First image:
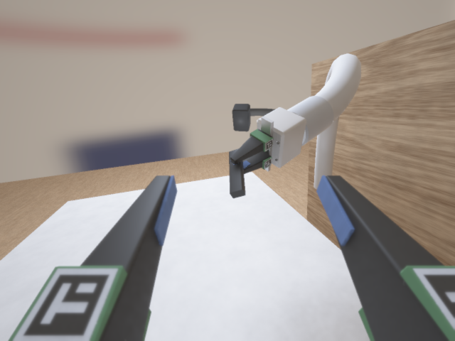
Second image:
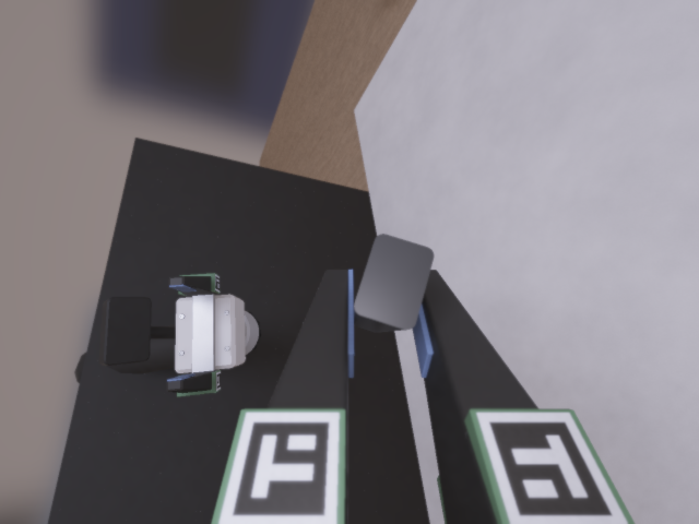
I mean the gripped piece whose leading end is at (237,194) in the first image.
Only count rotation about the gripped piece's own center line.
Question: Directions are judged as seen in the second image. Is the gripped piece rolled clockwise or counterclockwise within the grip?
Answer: Clockwise

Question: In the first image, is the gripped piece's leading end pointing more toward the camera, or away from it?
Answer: Toward

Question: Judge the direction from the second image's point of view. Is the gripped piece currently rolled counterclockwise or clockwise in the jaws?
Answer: Clockwise

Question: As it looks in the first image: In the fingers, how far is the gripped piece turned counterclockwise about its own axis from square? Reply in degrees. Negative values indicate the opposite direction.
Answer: 18
